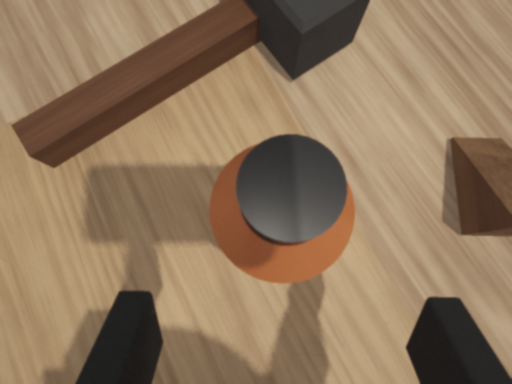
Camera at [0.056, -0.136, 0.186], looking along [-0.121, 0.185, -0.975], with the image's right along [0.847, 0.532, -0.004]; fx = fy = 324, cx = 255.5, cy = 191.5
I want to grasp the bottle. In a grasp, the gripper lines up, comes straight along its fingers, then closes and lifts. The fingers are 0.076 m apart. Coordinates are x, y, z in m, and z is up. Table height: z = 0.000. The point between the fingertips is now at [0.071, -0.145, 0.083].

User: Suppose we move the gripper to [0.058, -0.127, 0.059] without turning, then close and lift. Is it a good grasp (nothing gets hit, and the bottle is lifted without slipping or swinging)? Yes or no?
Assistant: Yes

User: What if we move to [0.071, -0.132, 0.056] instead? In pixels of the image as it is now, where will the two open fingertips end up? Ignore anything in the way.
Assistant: [197, 275] and [393, 279]

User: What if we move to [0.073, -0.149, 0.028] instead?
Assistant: [191, 308] and [356, 311]
